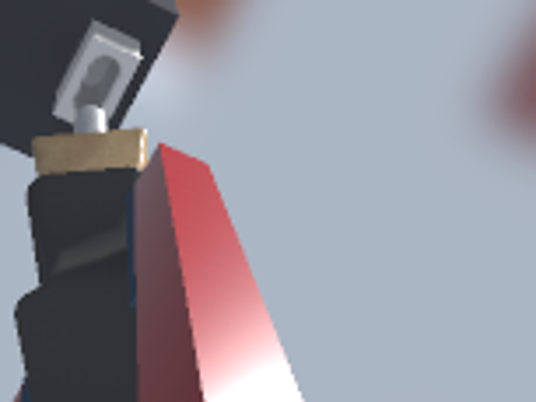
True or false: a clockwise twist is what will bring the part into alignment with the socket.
True
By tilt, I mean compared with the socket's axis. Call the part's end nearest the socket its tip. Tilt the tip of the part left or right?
Right
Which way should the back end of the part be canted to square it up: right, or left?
It should be canted left.
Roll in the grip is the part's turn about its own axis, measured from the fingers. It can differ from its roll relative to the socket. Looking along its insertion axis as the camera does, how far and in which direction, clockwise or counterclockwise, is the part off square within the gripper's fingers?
It's 31° counterclockwise off square in the fingers.
